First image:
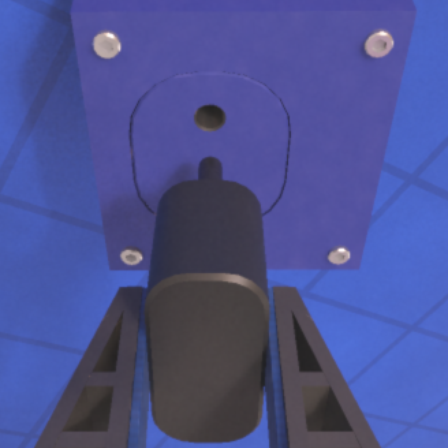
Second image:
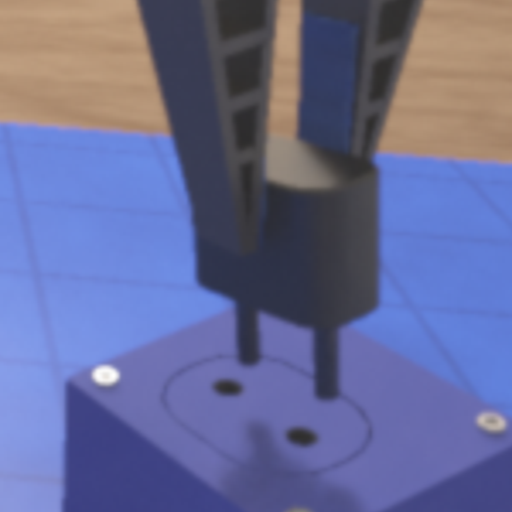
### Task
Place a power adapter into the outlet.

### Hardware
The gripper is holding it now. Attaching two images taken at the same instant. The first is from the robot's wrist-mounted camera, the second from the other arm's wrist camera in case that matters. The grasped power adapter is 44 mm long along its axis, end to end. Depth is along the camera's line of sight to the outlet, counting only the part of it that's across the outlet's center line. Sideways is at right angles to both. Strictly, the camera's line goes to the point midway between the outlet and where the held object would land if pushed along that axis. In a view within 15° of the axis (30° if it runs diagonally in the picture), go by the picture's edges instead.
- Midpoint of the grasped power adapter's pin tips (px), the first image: (210, 209)
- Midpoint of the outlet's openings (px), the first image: (209, 158)
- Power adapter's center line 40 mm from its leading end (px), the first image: (207, 353)
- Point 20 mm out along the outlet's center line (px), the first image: (210, 228)
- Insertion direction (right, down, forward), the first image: [0.00, -0.75, 0.66]
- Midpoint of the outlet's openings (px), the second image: (263, 411)
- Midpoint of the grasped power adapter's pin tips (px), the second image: (287, 379)
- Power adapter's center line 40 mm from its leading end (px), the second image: (280, 177)
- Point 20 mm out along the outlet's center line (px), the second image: (275, 324)
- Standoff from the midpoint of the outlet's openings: 10.1 mm
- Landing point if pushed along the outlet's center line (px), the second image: (281, 422)
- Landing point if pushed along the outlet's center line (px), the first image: (210, 176)

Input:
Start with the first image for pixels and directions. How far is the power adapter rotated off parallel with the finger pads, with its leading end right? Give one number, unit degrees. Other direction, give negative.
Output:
1

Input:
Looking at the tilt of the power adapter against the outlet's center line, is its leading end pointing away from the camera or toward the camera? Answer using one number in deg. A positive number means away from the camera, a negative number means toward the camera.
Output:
10

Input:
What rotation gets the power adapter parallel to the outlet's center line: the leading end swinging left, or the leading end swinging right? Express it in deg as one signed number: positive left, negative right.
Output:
1

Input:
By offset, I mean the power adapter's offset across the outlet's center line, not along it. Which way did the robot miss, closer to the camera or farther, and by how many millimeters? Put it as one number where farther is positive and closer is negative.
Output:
+4.3 mm

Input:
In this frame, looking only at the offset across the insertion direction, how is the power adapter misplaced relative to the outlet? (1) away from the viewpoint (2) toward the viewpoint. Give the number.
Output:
1

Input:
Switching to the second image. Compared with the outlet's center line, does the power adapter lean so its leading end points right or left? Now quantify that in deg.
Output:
Right, 8°

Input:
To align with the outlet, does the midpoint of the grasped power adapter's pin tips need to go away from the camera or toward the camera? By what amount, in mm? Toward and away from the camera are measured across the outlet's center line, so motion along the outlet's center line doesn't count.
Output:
Away, 2.8 mm

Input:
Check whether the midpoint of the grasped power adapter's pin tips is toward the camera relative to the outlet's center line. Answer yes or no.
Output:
Yes
